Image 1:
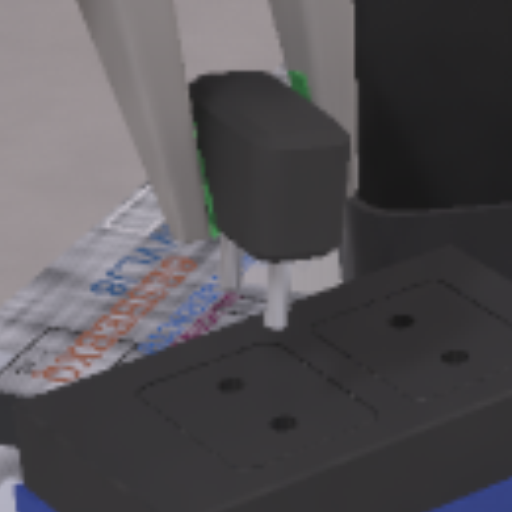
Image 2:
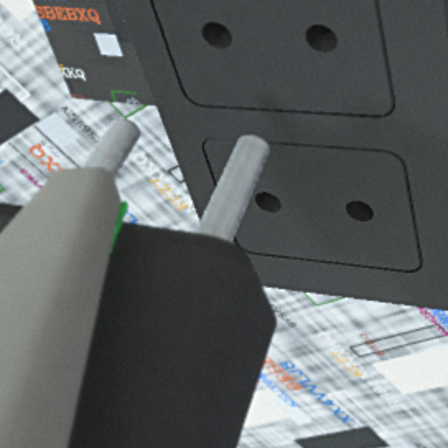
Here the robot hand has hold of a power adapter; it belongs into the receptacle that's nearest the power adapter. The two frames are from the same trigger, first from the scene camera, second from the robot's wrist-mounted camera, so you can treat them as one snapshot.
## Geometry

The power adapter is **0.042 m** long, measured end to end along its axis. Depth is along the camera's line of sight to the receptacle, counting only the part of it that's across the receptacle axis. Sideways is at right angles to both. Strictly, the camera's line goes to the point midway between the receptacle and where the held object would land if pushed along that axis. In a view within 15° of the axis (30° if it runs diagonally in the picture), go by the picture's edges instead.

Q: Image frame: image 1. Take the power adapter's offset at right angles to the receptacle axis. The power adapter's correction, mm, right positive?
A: -1 mm
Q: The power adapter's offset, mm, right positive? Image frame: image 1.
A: 1 mm
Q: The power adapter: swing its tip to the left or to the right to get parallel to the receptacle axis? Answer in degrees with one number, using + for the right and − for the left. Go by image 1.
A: 9
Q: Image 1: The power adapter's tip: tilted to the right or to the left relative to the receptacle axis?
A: left
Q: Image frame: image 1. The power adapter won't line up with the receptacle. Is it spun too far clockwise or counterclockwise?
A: It's spun 5° too far clockwise.
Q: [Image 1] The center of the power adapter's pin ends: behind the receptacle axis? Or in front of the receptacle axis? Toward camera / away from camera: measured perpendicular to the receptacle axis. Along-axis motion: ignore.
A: in front
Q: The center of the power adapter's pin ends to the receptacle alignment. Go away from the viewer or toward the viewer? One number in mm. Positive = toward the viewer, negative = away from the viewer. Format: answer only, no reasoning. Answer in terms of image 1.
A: -1
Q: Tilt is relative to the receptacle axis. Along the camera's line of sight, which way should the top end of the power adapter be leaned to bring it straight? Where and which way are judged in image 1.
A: Toward the camera
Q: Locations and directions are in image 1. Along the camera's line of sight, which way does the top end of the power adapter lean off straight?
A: Away from the camera
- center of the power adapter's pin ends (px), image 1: [252, 307]
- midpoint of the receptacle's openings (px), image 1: [257, 404]
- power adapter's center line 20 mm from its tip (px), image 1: [259, 209]
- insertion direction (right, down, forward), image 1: [-0.01, 0.87, 0.50]
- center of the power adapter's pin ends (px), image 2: [190, 134]
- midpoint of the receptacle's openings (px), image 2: [268, 37]
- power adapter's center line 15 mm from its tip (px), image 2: [131, 243]
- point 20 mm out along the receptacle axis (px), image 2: [208, 123]
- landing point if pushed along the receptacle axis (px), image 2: [259, 36]
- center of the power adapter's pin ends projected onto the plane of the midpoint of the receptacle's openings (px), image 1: [261, 407]
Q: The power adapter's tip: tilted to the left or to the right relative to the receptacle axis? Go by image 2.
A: left
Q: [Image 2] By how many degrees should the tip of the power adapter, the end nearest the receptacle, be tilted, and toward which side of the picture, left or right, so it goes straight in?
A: 7° to the right
